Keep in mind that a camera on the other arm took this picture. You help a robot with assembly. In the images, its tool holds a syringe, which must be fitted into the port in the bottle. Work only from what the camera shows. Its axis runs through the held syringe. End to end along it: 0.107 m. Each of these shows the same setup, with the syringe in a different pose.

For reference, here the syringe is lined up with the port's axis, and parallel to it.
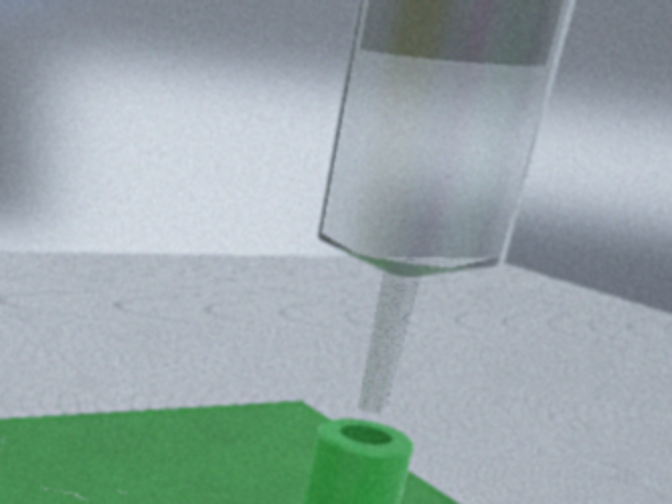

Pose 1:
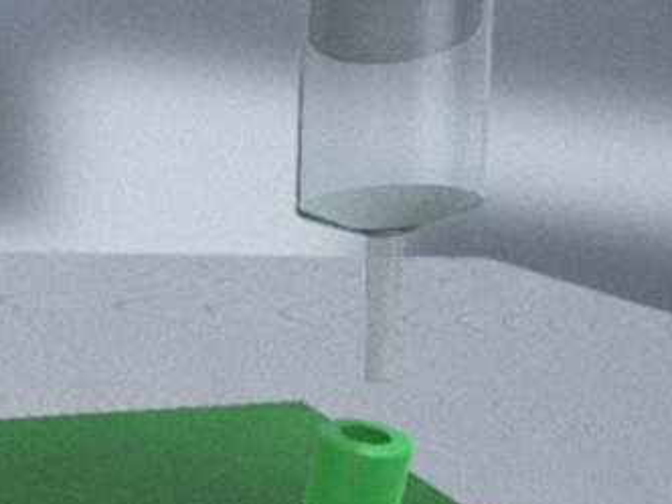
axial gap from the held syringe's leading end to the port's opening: 8.9 mm
